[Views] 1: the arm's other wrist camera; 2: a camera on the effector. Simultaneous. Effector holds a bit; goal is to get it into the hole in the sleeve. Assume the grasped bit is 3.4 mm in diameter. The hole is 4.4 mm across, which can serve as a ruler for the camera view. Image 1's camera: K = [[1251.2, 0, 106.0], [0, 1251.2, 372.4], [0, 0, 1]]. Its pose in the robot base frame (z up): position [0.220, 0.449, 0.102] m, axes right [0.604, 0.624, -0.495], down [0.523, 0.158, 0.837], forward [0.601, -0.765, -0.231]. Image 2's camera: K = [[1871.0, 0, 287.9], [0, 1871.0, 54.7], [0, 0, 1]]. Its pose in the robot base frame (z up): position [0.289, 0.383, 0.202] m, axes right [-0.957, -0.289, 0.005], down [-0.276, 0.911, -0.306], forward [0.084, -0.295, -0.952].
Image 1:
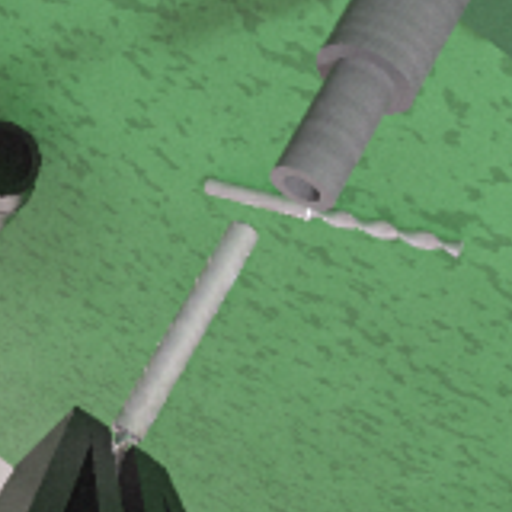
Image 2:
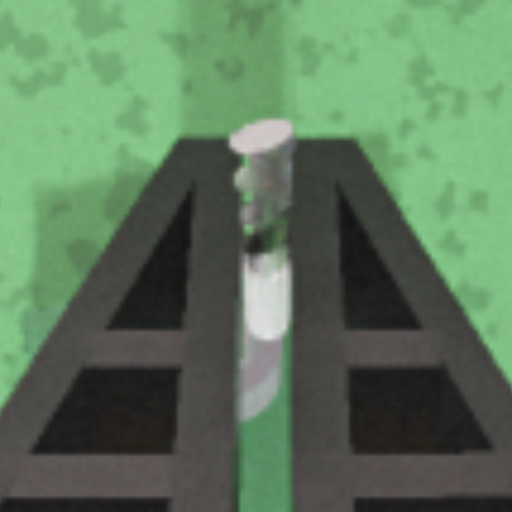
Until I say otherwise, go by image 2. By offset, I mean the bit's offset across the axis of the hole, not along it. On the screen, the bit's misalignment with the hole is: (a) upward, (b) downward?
(b) downward
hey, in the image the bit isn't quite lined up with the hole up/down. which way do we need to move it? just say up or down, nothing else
up
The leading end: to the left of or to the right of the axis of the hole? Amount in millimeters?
4.5 mm right
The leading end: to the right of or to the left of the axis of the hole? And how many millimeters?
4.5 mm right
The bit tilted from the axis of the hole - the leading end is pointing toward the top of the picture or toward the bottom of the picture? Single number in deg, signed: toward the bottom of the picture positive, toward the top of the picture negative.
0
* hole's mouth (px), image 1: [301, 189]
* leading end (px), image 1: [245, 228]
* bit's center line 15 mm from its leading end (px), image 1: [173, 352]
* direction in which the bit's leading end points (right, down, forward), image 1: [0.50, -0.84, 0.23]
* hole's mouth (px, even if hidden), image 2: [215, 306]
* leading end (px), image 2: [267, 318]
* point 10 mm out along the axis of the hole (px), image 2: [211, 283]
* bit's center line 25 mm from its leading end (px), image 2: [265, 254]
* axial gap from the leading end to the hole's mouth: 8.7 mm
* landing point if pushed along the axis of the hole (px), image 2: [268, 336]
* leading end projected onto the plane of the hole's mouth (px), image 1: [285, 159]
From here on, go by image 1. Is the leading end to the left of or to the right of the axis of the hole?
left
